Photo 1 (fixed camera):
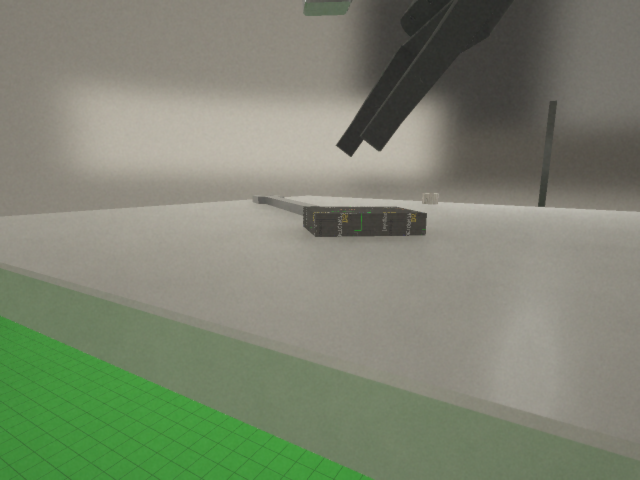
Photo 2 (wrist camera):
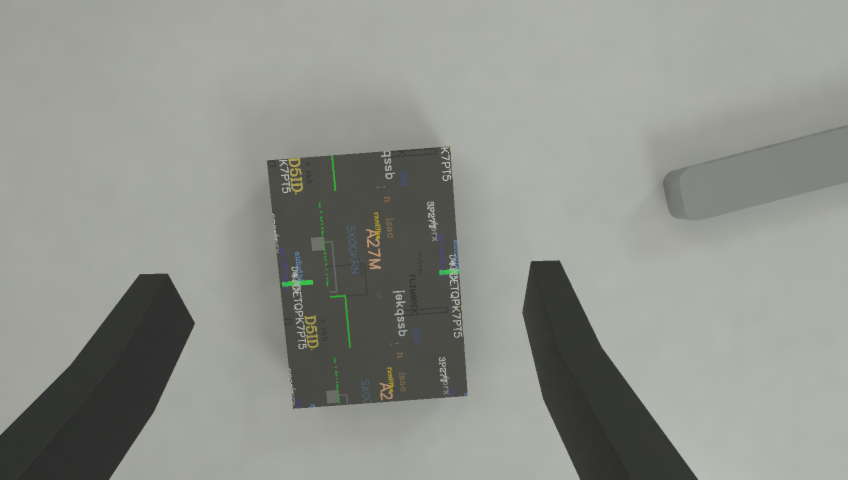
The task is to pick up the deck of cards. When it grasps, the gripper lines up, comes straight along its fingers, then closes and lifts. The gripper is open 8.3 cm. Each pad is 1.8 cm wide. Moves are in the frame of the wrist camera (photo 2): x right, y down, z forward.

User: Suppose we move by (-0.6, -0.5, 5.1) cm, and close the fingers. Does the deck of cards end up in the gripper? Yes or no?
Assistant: Yes

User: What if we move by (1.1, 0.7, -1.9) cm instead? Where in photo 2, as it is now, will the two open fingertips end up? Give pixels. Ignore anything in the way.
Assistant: (188, 346) and (604, 332)
